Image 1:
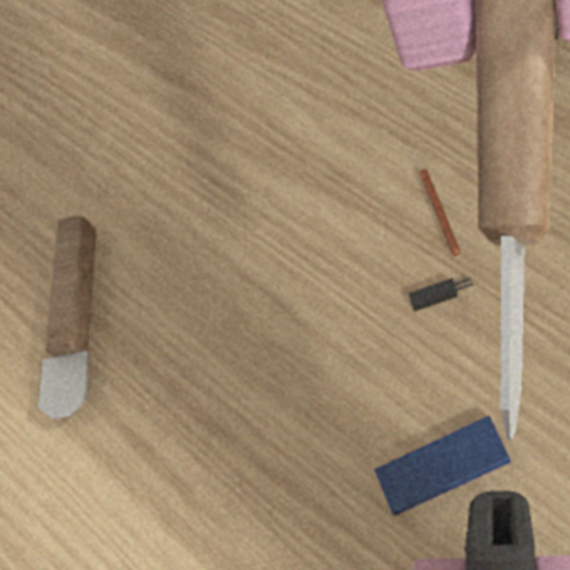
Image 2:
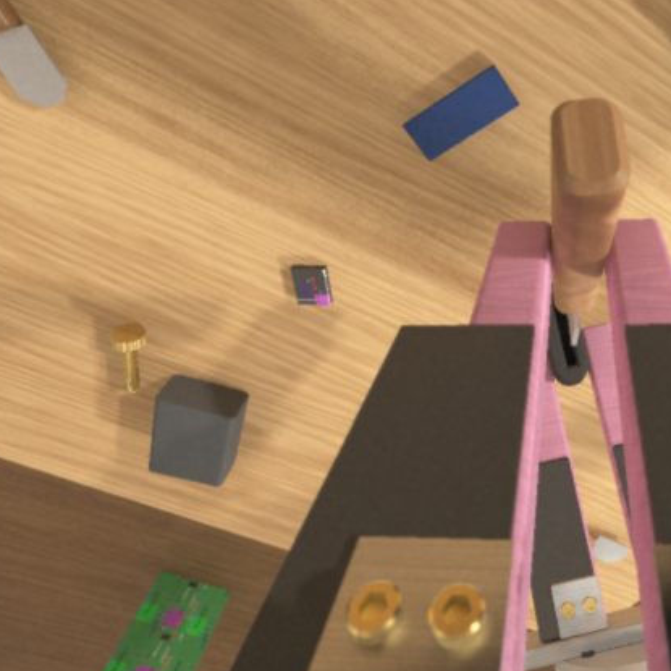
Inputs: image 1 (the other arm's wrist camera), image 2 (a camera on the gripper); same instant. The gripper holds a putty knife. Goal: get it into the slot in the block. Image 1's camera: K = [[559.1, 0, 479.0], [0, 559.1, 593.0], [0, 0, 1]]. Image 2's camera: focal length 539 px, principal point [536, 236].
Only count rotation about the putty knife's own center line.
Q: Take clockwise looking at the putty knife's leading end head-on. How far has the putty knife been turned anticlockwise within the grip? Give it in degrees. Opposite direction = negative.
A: -5.4

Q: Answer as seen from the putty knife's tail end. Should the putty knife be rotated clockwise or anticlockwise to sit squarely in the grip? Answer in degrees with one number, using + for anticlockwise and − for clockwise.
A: -5.4
